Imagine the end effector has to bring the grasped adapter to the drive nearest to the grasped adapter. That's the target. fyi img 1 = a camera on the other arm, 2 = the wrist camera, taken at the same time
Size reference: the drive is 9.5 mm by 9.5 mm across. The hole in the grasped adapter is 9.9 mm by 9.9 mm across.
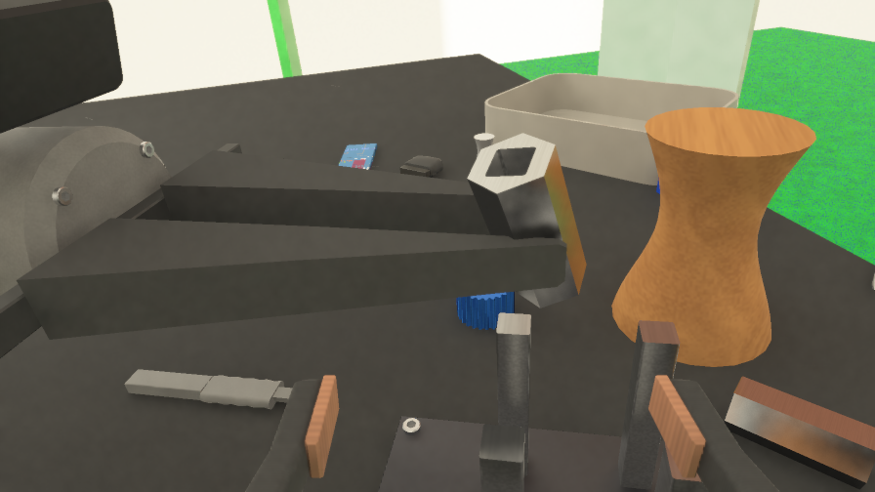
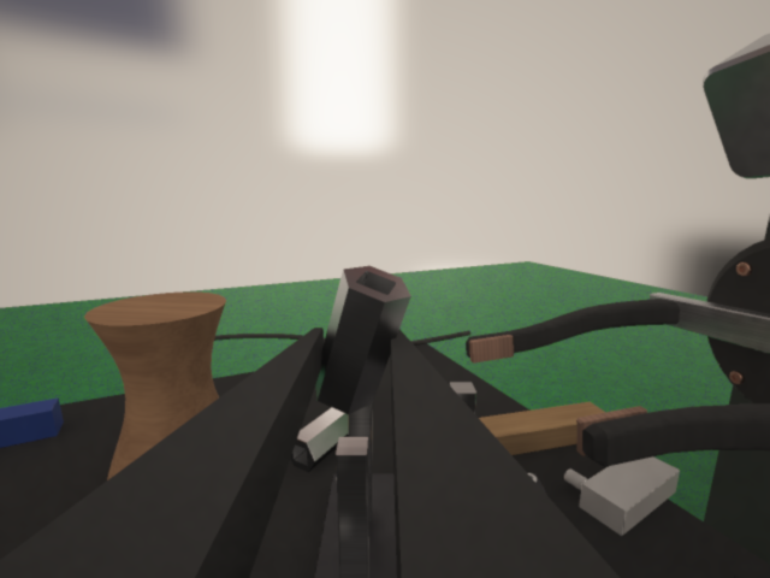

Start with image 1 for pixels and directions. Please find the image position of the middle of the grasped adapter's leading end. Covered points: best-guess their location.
(549, 278)

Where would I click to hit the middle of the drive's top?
(514, 323)

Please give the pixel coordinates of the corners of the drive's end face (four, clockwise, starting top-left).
(498, 312), (531, 314), (530, 335), (496, 333)

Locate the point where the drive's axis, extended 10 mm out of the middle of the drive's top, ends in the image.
(514, 295)

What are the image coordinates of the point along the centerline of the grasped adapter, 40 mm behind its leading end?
(512, 168)

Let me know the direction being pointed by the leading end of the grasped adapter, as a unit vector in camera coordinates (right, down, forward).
[0.35, 0.67, 0.65]

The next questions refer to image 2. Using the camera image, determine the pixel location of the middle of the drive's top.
(352, 445)

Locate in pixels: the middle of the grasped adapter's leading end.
(343, 391)

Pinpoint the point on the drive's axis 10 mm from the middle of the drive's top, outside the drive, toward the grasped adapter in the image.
(351, 417)

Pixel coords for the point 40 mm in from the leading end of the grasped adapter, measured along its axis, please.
(375, 288)

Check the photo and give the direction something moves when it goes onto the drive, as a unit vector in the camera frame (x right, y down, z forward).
[0.00, 0.97, 0.23]

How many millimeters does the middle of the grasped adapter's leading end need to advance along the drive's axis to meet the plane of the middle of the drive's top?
13.9 mm

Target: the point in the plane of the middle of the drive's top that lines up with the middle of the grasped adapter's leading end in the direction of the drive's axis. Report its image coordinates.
(344, 428)

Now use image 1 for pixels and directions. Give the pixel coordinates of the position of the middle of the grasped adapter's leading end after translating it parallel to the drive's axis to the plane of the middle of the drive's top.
(548, 317)

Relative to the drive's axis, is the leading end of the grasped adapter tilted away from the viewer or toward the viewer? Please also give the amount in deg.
away, 16°

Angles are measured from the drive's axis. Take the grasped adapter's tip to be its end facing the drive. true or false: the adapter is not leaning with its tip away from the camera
false

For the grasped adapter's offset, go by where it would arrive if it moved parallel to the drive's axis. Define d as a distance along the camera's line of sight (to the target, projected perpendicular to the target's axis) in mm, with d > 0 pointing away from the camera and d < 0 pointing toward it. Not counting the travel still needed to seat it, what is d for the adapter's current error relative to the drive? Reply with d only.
3.4

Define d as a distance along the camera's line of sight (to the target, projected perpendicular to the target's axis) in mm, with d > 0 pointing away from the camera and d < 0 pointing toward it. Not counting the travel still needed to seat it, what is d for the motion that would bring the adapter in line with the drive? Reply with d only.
-3.4

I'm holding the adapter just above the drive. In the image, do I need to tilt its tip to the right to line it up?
No

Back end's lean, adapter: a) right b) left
b

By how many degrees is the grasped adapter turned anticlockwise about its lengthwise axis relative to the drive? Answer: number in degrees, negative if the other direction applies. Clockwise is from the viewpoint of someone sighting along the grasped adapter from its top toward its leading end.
-15

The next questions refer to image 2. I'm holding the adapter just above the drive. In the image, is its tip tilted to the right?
No

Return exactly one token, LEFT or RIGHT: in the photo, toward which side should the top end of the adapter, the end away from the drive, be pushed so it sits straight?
LEFT
